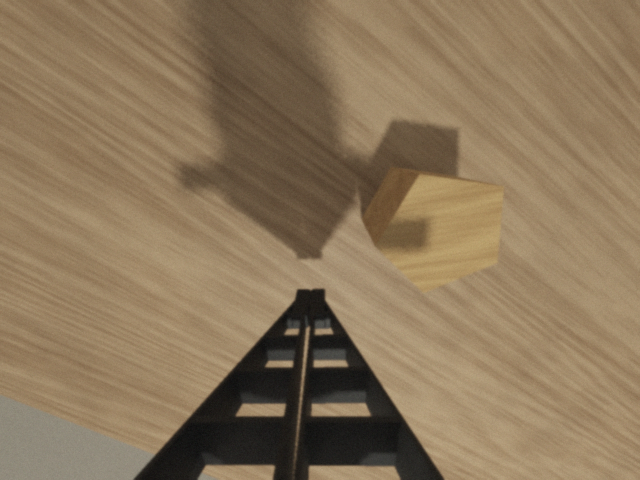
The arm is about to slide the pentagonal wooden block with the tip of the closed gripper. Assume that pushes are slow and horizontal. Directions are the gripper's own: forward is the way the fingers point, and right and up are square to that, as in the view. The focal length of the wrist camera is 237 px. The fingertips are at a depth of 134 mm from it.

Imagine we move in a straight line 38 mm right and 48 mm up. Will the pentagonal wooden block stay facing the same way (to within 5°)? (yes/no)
no

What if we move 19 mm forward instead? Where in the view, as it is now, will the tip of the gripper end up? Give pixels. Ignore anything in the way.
[312, 277]

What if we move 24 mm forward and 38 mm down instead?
[315, 320]
